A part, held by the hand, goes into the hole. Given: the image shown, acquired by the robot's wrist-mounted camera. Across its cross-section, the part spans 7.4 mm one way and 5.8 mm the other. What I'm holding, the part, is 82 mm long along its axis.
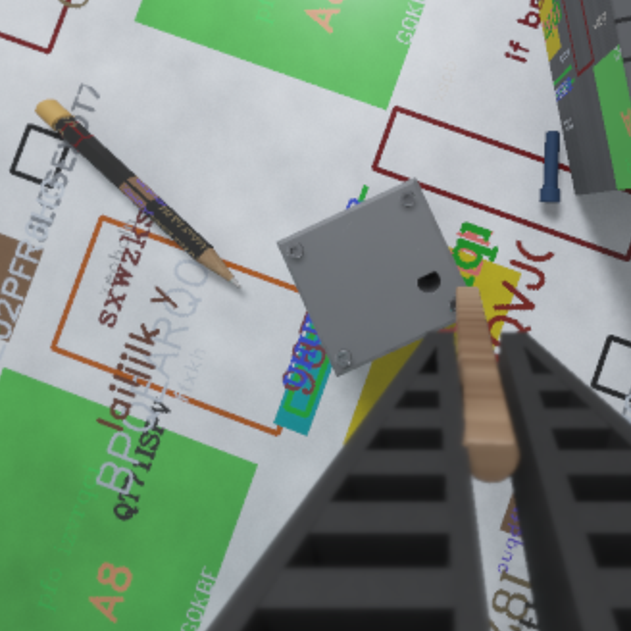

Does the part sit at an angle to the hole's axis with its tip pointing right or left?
Right

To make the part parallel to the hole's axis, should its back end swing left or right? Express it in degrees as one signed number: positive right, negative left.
3

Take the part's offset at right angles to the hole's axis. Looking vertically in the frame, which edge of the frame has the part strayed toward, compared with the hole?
The bottom edge

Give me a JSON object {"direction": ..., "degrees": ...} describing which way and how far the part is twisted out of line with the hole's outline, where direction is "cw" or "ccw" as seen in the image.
{"direction": "cw", "degrees": 25}

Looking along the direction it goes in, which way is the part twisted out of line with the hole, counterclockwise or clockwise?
It's twisted 25° clockwise out of line.

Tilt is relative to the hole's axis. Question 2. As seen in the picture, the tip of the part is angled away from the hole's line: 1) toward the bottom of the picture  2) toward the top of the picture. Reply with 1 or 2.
2

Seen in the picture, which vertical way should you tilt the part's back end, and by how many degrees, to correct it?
Up, 5°

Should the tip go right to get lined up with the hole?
No

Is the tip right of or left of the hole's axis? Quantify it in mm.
12 mm right

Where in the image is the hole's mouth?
(428, 281)

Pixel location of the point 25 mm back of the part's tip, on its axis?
(470, 318)

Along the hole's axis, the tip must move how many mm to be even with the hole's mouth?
Unclear when looking along the axis: about 6 to 22 mm. A look from the side would help.

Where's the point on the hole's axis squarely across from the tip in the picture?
(429, 285)

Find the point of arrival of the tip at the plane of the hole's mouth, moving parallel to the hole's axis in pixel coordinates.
(465, 288)

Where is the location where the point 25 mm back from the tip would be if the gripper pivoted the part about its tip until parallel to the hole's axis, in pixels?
(476, 310)
